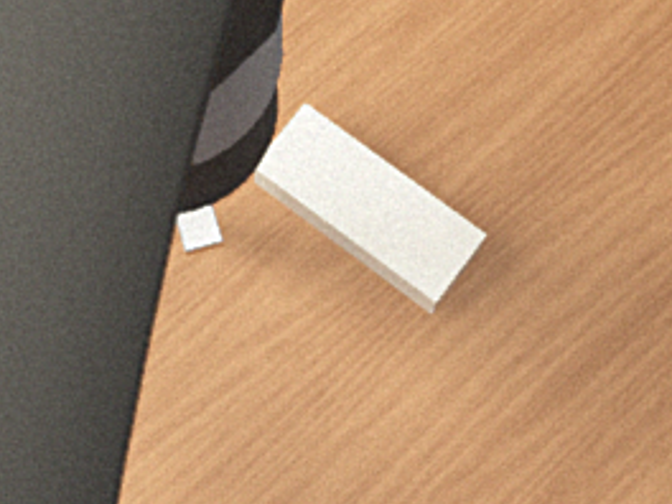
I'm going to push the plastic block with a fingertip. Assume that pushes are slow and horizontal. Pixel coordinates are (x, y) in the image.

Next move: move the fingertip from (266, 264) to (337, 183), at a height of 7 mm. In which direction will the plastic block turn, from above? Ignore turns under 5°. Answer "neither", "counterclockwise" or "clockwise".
clockwise
